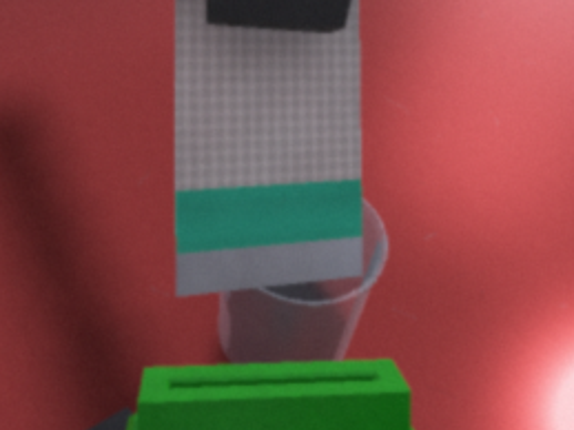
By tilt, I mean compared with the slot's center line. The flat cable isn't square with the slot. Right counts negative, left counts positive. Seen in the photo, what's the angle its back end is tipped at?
2°

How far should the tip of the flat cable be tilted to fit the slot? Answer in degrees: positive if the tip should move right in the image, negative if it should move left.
-2°

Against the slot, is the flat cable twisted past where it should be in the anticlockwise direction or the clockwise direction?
anticlockwise

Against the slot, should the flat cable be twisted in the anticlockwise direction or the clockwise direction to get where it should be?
clockwise

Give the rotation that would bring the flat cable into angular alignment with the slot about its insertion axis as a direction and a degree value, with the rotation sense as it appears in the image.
clockwise 10 deg

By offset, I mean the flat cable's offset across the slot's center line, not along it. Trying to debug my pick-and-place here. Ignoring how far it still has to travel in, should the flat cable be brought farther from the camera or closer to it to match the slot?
Closer
